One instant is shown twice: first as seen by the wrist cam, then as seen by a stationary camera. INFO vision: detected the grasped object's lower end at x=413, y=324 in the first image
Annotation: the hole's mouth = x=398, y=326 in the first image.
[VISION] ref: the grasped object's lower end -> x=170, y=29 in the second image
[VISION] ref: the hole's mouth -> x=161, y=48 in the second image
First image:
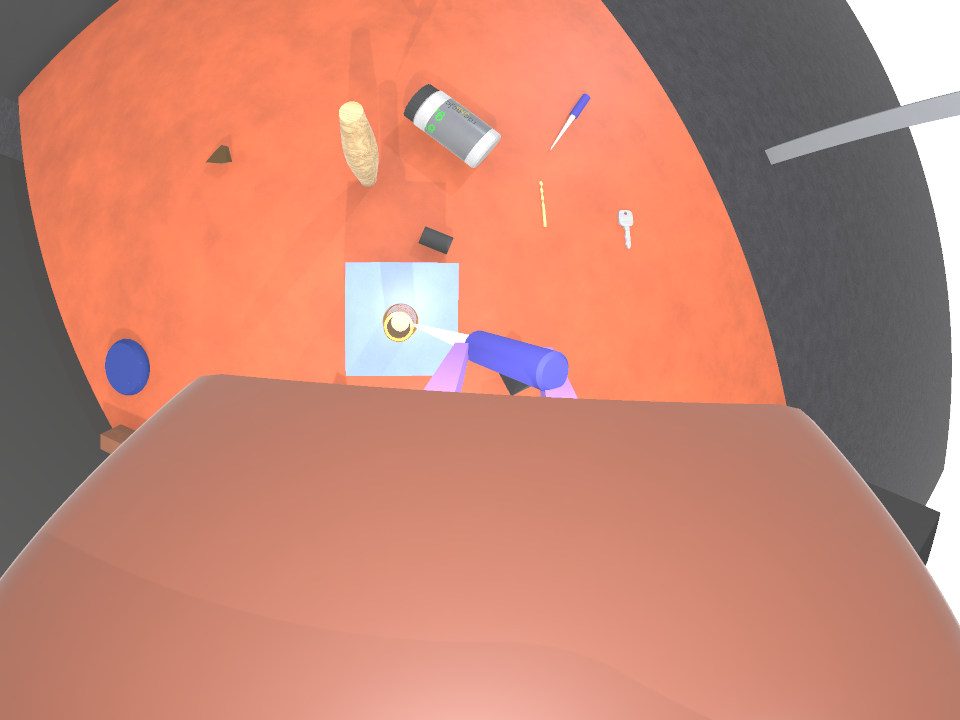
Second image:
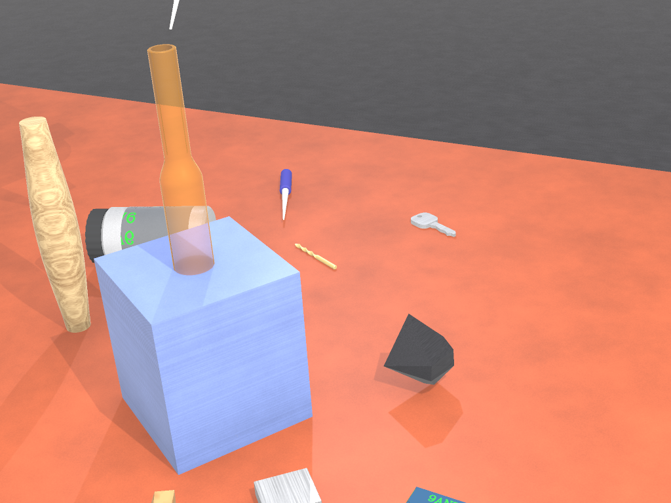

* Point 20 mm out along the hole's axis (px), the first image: x=398, y=328
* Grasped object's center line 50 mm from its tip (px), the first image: x=469, y=343
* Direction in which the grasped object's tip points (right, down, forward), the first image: [-0.50, -0.20, 0.84]
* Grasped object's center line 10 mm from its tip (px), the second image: x=174, y=8
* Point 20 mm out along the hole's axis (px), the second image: x=155, y=6
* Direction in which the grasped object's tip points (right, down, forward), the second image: [-0.27, 0.89, 0.36]
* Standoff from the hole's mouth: 7.8 mm
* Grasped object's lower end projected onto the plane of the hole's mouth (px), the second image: x=172, y=45
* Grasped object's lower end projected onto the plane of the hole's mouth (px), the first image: x=413, y=324
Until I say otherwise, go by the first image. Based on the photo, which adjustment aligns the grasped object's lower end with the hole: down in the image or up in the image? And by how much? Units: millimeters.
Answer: Down, 1.0 mm
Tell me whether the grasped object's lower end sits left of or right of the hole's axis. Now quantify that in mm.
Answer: Right, 6.4 mm
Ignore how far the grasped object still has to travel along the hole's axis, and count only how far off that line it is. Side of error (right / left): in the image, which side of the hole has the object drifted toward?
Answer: Right
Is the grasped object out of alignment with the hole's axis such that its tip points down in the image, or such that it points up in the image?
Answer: Up
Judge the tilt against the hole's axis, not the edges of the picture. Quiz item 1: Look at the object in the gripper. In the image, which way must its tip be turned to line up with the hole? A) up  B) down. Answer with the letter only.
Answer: B
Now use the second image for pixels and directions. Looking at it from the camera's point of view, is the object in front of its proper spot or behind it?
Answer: behind
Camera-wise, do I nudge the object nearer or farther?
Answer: nearer
